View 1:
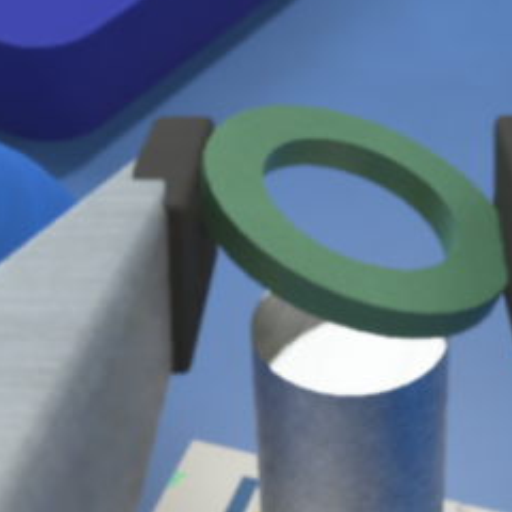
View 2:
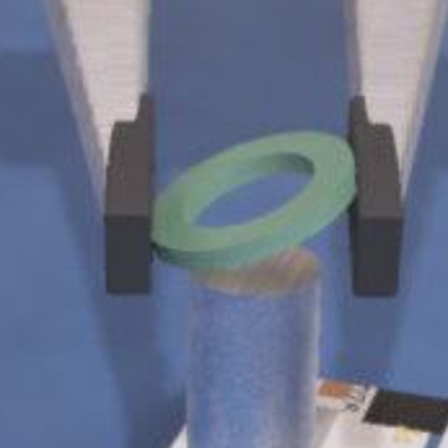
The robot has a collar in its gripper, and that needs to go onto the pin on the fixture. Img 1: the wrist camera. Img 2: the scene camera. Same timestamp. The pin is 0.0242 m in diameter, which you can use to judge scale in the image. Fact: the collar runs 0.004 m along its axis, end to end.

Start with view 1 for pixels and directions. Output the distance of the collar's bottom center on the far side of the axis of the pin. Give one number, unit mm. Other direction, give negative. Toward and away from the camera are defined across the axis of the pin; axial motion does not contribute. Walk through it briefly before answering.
View 1: bottom at (348,228), pin at (349,324)
View 2: bottom at (256,210), pin at (254,265)
Let g be the gap along the axis, d the offset away from view 1's camera, and s the offset to the right in view 1
s ≈ 0.0 mm
In view 1 it looks 11.2 mm out along the axis: 0.76 g + 0.65 d = 11.2
In view 2 it looks 9.9 mm out along the axis: 0.9 g - 0.44 d - 0.01 s = 9.9
Solving: g = 12.4 mm, d = 2.8 mm
Final answer: 2.8
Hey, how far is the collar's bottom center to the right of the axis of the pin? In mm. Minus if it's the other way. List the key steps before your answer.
Bottom at (348,228), pin at (349,324)
Gap along the axis ≈ 12.3 mm
Pushed straight on, it lands at (349,309)
Its miss has a component of 0.3 px left
Scale that way ≈ 8.17 px/mm
Offset = 0.3 / 8.17 = 0.0 mm
Final answer: 0.0
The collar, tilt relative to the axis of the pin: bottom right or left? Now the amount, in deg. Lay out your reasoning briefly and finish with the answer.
Bottom at (348,228)
10 mm back along its center line: (378,161)
If it were straight, that would be at (347,158)
The difference has a component of 30.5 px right
At about 8.62 px/mm, that's 30.5 / 8.62 = 3.5 mm
Its top leans asin(3.5 / 10) = 20° that way, so its bottom points left
Final answer: 20° left
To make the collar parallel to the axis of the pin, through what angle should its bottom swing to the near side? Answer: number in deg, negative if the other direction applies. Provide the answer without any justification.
-2
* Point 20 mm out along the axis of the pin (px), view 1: (348,189)
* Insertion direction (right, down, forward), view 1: [0.03, 0.88, 0.48]
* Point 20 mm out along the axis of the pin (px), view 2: (256,164)
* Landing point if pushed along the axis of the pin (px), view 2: (255,272)
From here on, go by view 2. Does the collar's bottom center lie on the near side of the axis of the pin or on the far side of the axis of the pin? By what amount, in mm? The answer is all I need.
2.7 mm to the near side
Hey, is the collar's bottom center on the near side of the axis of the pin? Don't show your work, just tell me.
Yes
